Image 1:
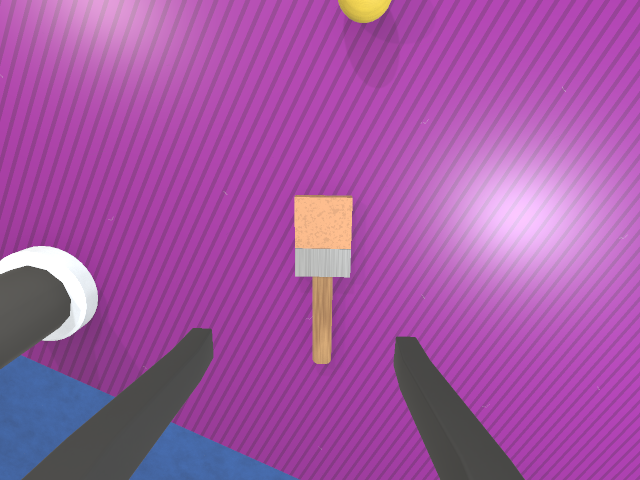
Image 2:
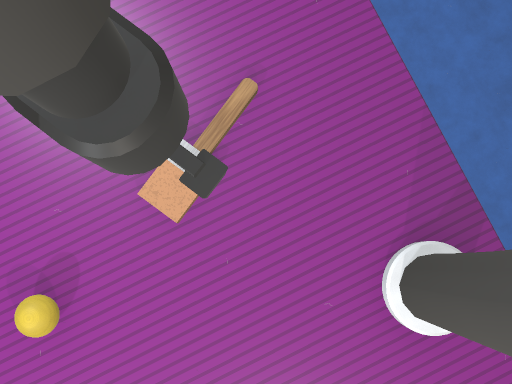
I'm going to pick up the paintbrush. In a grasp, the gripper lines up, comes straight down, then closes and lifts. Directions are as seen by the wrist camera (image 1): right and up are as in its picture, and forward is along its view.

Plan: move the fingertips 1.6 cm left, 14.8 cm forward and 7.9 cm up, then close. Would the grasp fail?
Yes

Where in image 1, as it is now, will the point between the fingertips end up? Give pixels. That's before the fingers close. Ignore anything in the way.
(292, 203)

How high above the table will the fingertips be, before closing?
0.8 cm
